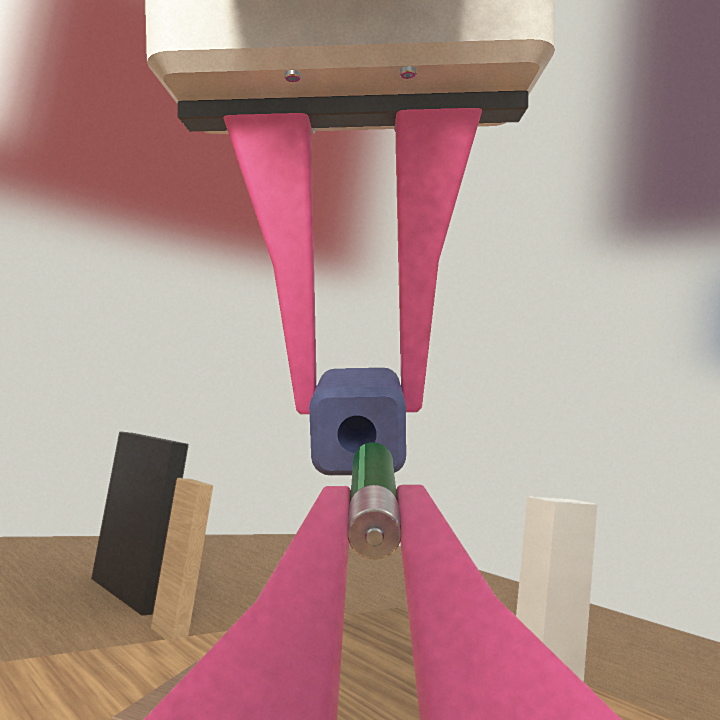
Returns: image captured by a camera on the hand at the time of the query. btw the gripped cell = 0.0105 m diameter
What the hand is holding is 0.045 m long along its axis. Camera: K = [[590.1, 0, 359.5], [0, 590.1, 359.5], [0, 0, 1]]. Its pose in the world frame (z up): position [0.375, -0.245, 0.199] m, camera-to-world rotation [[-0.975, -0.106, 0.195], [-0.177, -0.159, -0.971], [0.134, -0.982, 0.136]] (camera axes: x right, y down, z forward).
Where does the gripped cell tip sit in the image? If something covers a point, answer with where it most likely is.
(372, 461)
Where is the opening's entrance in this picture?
(357, 434)
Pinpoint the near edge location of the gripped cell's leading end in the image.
(373, 442)
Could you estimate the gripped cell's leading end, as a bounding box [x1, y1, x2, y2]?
[354, 442, 391, 479]
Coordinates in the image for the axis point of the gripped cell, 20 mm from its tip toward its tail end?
(373, 488)
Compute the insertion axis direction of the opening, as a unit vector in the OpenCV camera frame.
[0.01, -0.15, 0.99]
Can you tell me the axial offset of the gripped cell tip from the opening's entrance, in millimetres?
15.5
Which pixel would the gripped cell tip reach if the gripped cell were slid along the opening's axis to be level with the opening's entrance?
(372, 443)
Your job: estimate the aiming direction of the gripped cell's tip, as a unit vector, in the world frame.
[0.19, -0.94, 0.29]
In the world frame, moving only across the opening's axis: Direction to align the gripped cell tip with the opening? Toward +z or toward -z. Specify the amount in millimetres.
2.1 mm +z
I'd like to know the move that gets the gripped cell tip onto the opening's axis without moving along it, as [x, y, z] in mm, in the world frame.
[4.7, 1.6, 2.1]
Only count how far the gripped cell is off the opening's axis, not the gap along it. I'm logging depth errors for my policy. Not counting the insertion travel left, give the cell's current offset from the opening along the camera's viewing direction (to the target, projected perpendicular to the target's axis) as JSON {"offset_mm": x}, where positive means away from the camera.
{"offset_mm": 2.7}
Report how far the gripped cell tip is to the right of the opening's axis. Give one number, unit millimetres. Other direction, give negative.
4.6
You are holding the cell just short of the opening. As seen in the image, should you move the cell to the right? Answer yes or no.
No
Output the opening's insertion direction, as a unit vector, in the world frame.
[0.19, -0.94, 0.29]
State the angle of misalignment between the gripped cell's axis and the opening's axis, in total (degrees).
0
